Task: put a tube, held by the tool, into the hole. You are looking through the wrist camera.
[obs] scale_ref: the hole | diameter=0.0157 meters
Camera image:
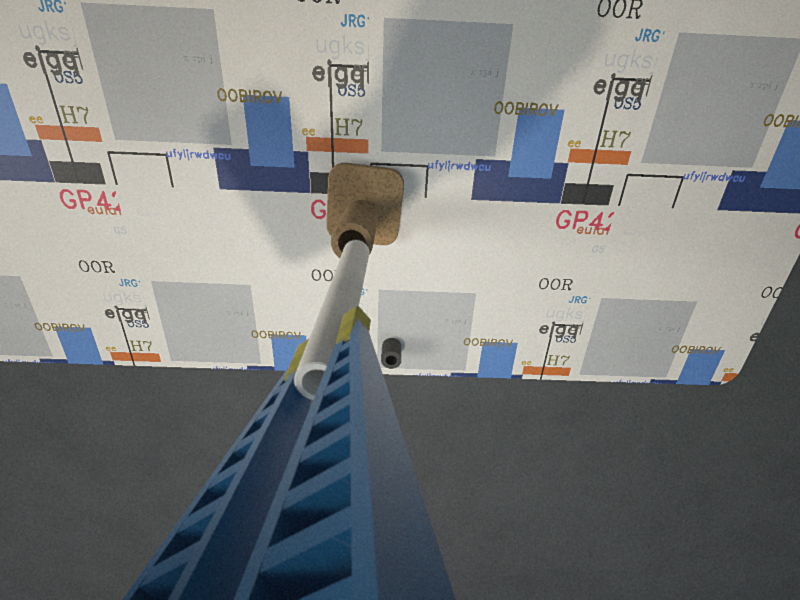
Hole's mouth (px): (351, 243)
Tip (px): (356, 252)
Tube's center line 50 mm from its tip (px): (345, 290)
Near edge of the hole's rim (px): (355, 230)
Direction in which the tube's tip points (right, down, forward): [0.00, -0.44, 0.90]
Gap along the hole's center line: 4.0 mm
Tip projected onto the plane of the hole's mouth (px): (357, 250)
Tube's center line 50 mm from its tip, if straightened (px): (345, 290)
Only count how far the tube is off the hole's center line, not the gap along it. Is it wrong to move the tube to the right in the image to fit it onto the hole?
Yes
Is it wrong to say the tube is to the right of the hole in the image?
No
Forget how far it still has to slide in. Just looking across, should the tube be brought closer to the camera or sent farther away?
closer
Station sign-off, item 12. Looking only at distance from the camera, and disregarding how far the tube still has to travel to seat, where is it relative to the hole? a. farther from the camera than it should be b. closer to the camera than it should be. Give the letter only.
a
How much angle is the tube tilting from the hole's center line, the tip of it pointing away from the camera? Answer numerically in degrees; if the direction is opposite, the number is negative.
0
